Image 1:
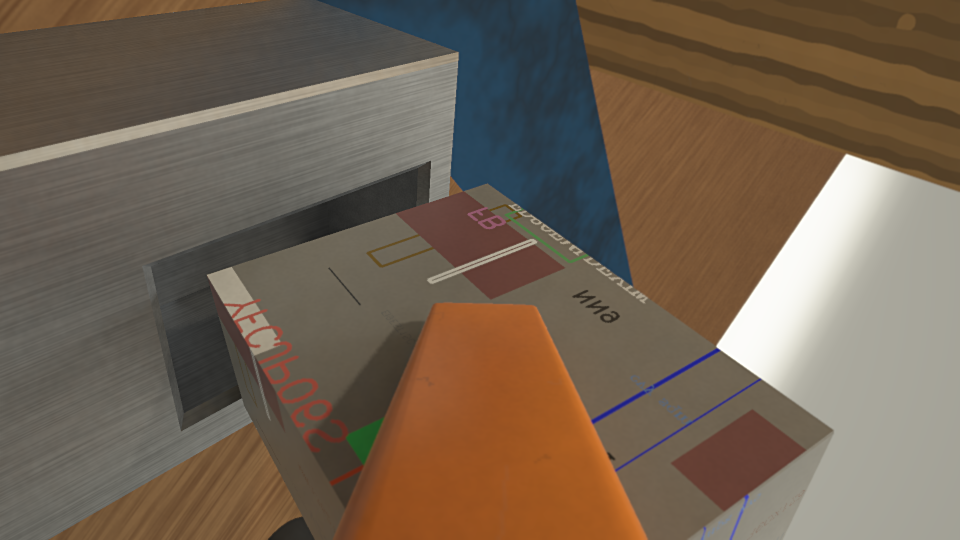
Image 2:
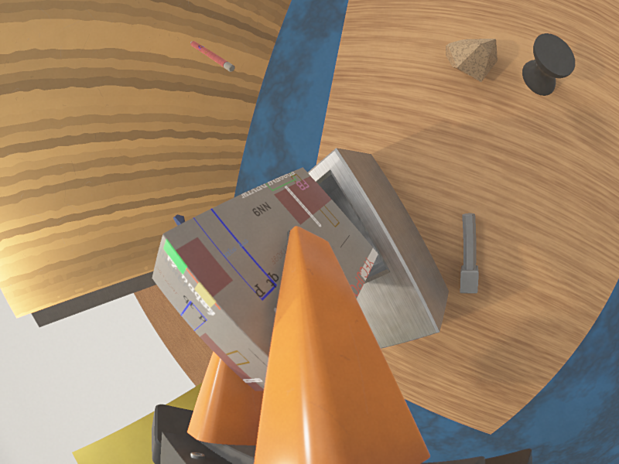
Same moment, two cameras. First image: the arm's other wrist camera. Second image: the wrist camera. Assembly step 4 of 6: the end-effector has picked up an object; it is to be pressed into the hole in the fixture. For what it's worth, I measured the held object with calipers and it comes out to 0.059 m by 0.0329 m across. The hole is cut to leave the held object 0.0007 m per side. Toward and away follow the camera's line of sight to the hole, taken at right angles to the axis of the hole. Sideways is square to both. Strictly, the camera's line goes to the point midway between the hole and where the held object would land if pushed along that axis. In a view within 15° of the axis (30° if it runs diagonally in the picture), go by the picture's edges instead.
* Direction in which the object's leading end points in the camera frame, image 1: [-0.56, -0.49, 0.66]
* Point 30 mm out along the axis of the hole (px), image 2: (303, 250)
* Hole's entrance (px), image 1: (315, 286)
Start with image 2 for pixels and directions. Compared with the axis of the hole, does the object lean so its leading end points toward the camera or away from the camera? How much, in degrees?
Away, 1°
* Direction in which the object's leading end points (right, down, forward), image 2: [0.45, -0.41, 0.79]
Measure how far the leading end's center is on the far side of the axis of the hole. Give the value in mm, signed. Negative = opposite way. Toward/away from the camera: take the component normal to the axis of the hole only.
0.9
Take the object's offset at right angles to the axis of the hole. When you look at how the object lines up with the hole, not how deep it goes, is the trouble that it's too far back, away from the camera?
Yes
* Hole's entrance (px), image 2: (335, 235)
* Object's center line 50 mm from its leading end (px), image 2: (267, 278)
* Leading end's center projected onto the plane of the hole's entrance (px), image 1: (343, 273)
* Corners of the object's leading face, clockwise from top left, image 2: (303, 167), (378, 253), (336, 279), (270, 204)
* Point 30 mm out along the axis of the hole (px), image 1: (414, 358)
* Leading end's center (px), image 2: (321, 227)
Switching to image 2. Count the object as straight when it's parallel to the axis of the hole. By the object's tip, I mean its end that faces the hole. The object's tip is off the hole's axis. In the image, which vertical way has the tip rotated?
Up
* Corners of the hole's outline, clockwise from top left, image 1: (156, 271), (424, 171), (418, 295), (189, 418)
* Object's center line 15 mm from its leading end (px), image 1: (404, 331)
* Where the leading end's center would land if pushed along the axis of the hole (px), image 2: (328, 224)
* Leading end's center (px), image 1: (368, 291)
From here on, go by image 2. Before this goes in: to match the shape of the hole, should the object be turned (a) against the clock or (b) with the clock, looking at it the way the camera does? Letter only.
b
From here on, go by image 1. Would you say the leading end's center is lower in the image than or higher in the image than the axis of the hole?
Higher
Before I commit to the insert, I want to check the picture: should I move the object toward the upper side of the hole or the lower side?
Move it toward the lower side in the picture.
